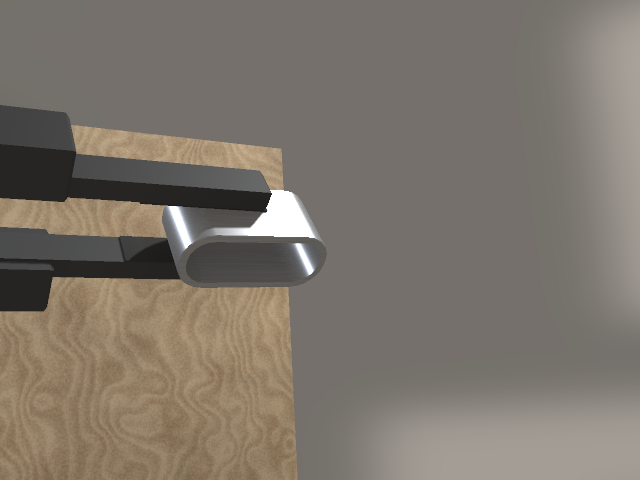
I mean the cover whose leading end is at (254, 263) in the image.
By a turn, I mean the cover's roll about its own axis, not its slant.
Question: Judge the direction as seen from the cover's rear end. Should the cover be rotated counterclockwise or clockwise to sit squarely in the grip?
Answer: counterclockwise

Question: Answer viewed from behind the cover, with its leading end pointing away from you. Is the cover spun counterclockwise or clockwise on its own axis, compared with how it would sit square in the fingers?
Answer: clockwise

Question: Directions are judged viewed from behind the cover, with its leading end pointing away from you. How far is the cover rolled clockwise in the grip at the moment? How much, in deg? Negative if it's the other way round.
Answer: 2

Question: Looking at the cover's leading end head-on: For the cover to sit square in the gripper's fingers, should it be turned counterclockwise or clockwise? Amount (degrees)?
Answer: clockwise, 2 degrees
